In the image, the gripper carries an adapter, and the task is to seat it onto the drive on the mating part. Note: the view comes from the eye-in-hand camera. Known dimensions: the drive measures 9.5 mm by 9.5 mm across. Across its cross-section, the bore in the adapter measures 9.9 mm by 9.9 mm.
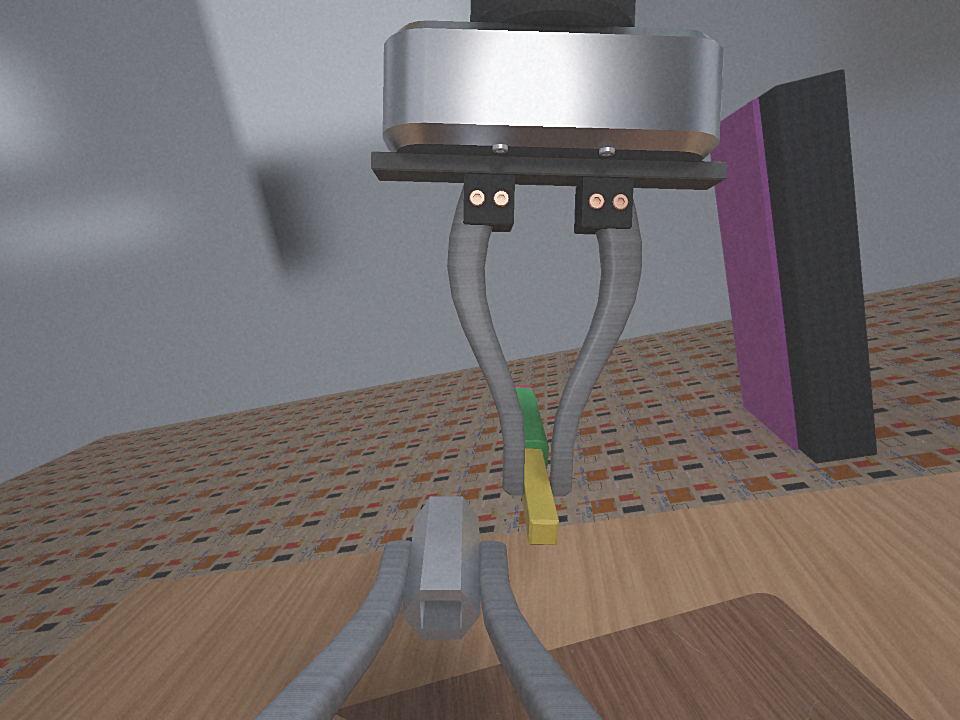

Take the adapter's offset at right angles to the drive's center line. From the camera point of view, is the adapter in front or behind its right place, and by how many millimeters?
In front, 13.1 mm
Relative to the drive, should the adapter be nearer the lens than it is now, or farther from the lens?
Farther
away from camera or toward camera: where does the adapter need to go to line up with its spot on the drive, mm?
away from camera, 13.1 mm
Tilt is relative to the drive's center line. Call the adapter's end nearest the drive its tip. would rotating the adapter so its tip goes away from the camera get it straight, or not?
yes
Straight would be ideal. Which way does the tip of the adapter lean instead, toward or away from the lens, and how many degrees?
Toward the lens, 7°
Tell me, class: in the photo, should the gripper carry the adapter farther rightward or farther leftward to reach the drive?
It should carry it farther rightward.
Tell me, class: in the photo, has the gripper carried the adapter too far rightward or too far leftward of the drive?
It has carried it too far leftward.
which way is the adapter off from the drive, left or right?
left
